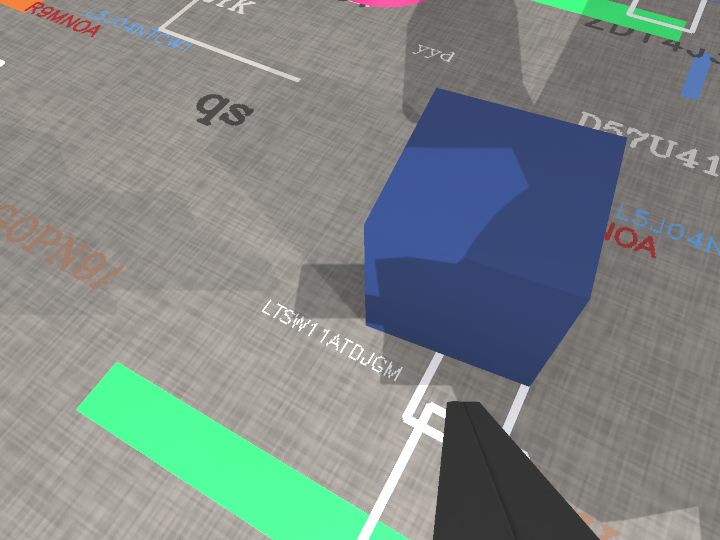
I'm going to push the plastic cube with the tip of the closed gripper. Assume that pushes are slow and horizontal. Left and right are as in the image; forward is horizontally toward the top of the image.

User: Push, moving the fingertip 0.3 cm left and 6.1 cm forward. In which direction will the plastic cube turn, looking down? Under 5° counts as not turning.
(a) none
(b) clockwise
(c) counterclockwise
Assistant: b
